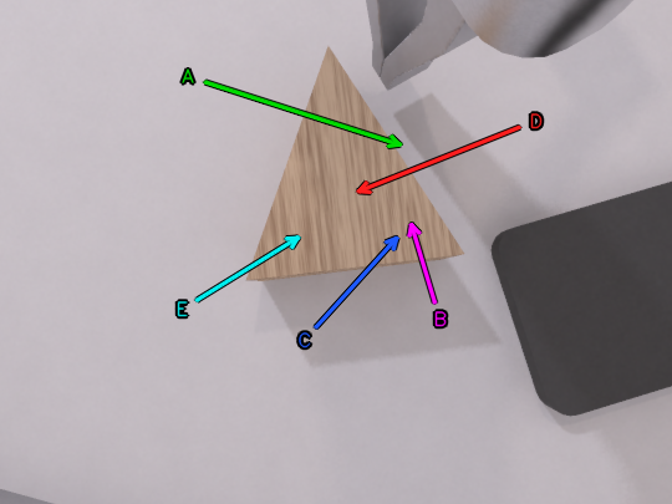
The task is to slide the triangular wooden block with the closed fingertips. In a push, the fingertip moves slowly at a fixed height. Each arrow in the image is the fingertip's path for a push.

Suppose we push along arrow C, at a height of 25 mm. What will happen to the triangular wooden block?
It slides, and turns counterclockwise by about 25° (seen from above).
